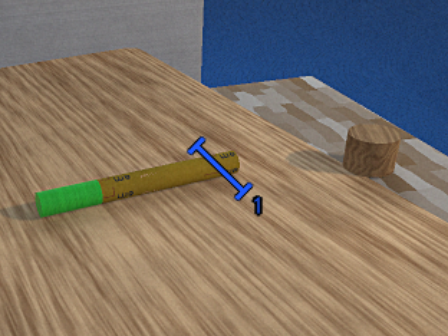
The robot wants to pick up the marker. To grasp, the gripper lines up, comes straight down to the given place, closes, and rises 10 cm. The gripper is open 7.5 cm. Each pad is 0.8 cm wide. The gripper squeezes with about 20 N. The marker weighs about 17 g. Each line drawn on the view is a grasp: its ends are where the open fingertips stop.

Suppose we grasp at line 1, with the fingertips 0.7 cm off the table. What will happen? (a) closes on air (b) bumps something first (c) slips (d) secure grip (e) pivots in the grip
d
